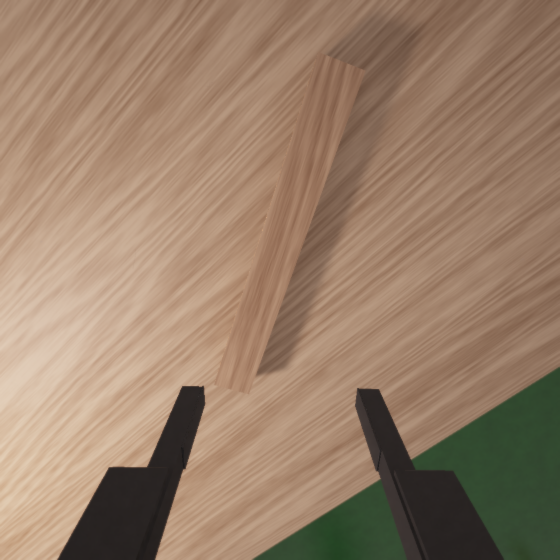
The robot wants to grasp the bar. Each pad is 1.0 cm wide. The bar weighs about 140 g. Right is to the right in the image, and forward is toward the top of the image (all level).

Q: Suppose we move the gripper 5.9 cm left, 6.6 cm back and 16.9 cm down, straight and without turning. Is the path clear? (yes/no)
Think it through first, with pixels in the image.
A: Path of the gripper's tip: [280, 395] to [221, 337]
Height above the table: 15.3 cm to -1.6 cm
After 14.5 cm, a finger hits the bar at [267, 340].
Answer: no

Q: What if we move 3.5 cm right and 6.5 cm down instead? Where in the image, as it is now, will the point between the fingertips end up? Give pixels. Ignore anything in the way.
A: [333, 327]

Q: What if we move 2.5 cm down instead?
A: [280, 363]

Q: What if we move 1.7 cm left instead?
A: [243, 396]

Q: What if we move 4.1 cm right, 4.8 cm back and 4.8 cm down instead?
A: [344, 405]
